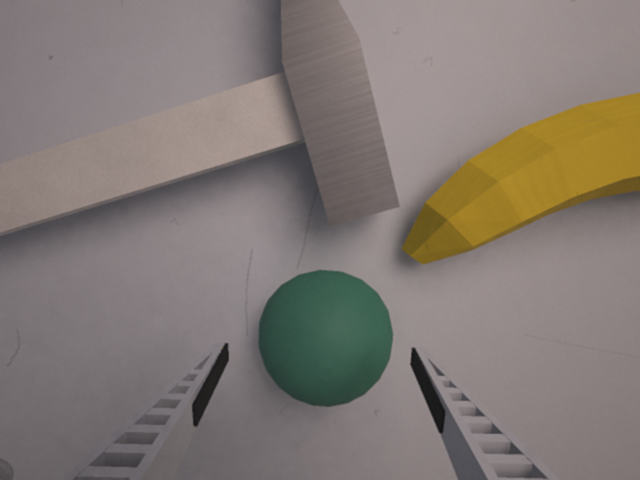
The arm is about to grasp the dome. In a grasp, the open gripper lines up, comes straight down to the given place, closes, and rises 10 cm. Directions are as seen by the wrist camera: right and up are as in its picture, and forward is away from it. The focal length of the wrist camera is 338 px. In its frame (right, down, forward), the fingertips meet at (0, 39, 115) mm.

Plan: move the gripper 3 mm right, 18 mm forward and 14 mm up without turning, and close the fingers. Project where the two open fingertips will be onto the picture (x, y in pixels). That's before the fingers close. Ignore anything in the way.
(248, 299) and (405, 303)

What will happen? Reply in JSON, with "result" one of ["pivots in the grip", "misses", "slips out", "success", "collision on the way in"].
{"result": "misses"}

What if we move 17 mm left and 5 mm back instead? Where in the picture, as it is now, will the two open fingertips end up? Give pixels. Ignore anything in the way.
(173, 356) and (363, 361)

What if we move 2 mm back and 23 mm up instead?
(226, 285) and (412, 290)

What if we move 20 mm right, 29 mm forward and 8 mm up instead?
(294, 309) and (439, 313)

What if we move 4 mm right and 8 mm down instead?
(241, 375) and (423, 380)

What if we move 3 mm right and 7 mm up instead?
(237, 331) and (418, 335)

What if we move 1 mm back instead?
(226, 352) and (410, 357)
